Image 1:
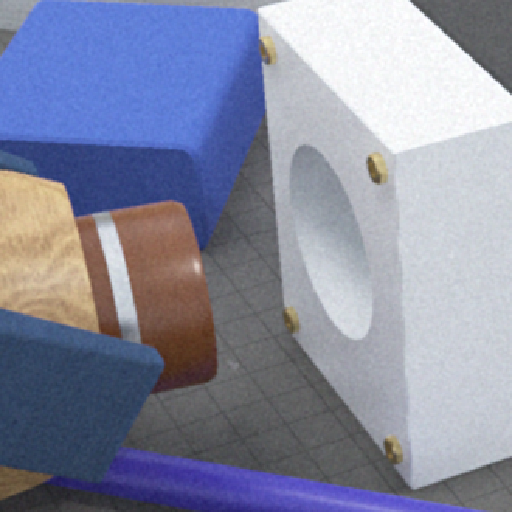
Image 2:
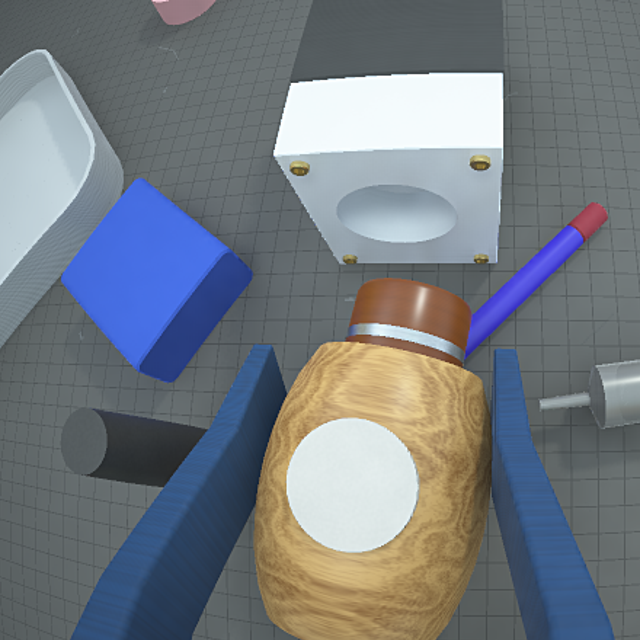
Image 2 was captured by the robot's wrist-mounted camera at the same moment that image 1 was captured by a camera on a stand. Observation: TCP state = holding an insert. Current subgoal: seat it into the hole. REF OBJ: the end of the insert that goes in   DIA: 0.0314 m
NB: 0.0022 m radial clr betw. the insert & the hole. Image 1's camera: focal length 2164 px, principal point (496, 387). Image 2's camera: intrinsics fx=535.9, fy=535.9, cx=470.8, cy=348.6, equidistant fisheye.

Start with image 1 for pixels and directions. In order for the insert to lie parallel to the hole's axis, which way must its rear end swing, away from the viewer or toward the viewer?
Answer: Toward

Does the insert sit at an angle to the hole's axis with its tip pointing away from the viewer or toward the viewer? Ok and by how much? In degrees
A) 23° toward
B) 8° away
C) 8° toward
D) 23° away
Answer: C

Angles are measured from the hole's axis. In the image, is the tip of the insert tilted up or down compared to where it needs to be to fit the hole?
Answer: down

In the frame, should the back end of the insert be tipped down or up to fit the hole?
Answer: down

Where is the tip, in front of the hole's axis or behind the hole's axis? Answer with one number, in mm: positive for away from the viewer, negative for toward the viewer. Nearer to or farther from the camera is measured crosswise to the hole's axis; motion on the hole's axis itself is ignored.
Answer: -8.3

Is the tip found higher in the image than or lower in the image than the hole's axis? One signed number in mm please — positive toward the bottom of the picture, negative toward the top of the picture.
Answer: 1.5

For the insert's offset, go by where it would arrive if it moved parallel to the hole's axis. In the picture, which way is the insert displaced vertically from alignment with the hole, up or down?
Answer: Down

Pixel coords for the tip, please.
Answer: (197, 290)

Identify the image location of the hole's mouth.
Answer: (329, 242)

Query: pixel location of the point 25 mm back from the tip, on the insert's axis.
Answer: (49, 318)

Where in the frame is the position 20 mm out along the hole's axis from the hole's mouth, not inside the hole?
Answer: (224, 273)

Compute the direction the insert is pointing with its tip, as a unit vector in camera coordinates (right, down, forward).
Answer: [0.95, -0.20, 0.24]

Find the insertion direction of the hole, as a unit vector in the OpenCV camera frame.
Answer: [0.89, -0.29, 0.36]

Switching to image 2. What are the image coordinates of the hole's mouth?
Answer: (396, 216)

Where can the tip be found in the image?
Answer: (415, 300)

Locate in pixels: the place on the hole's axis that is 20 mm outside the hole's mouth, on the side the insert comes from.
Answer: (391, 278)

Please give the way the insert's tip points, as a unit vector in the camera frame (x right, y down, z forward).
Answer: [0.18, -0.95, 0.24]

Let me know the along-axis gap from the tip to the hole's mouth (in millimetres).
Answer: 27.7 mm

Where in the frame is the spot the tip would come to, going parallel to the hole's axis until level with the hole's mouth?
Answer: (421, 210)

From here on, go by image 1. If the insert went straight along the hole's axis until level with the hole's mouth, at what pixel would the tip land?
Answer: (346, 247)
